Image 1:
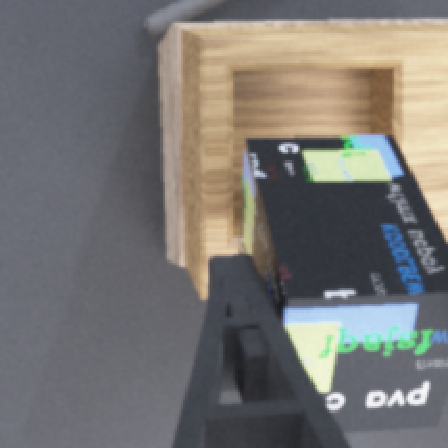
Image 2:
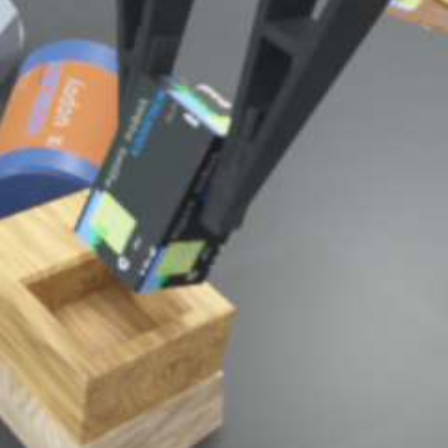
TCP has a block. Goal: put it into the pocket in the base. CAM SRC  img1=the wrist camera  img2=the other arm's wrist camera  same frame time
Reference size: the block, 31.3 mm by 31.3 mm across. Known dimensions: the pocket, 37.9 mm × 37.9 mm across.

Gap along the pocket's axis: 15.9 mm
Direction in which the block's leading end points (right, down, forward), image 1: [0.03, -0.46, 0.89]
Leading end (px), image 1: (313, 200)
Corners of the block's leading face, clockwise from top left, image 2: (72, 230), (142, 227), (202, 285), (133, 293)
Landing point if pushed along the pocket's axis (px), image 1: (296, 185)
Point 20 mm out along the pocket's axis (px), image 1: (341, 169)

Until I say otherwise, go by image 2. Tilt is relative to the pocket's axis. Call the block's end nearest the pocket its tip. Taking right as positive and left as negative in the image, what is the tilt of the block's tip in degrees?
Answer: -16.5°
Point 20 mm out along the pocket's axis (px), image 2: (111, 247)
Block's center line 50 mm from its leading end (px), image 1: (363, 355)

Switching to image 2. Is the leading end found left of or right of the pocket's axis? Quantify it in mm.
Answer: Right, 8.6 mm
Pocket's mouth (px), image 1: (316, 153)
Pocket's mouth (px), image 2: (106, 295)

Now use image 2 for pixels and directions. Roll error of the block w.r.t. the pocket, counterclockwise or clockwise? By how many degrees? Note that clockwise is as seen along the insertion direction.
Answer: 0.0 degrees

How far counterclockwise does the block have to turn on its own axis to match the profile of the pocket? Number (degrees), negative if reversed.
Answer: 0.0
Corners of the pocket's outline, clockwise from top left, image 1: (234, 71), (396, 67), (392, 230), (234, 238)
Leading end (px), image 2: (138, 258)
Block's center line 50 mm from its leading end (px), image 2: (208, 117)
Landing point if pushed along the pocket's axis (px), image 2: (133, 295)

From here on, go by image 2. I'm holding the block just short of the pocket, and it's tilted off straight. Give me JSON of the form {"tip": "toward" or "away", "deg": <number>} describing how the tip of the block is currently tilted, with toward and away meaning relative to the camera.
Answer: {"tip": "toward", "deg": 11.4}

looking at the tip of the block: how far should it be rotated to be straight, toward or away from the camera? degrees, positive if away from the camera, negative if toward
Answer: +11.4°
